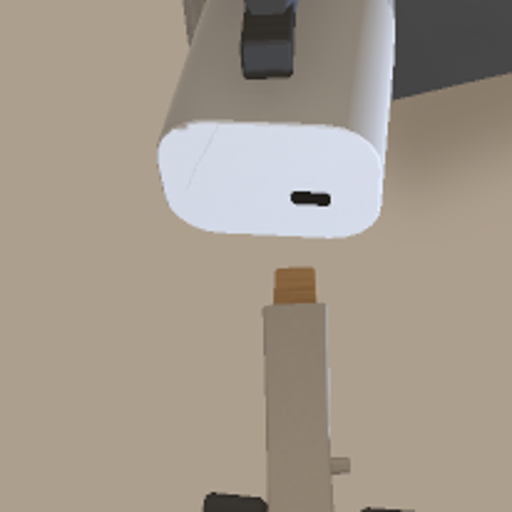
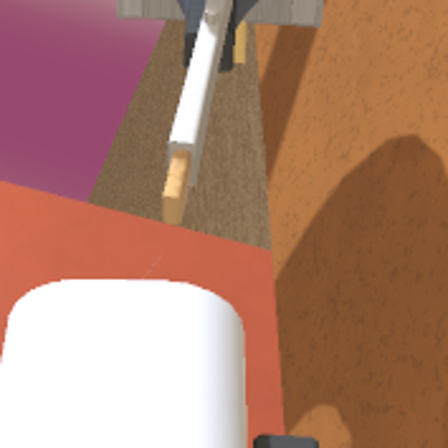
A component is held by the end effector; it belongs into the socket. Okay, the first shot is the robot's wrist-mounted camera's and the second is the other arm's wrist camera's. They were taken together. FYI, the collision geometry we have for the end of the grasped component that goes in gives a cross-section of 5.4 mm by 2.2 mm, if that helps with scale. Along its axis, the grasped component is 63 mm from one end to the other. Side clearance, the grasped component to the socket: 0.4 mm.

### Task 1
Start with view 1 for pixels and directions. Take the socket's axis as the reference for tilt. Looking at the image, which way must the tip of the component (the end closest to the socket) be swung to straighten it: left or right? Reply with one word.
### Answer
right
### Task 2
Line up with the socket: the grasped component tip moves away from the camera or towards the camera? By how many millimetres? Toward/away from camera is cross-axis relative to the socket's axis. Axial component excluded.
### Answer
Away, 7.0 mm
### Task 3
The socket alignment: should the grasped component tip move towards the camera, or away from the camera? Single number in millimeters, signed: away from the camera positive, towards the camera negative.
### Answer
7.0
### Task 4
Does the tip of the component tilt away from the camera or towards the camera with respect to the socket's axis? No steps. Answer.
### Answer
Away
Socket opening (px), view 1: [310, 198]
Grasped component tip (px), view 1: [295, 273]
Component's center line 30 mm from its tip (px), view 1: [299, 461]
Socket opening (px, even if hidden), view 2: [99, 345]
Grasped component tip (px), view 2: [172, 210]
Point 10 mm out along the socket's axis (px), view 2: [106, 274]
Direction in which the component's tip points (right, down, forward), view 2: [-0.13, 0.81, -0.57]
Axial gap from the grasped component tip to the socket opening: 19.9 mm
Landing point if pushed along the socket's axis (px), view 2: [166, 344]
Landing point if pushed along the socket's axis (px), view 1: [311, 166]
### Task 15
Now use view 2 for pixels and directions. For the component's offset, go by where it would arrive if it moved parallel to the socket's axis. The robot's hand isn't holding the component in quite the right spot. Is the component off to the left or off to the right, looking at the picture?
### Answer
It's off to the right.
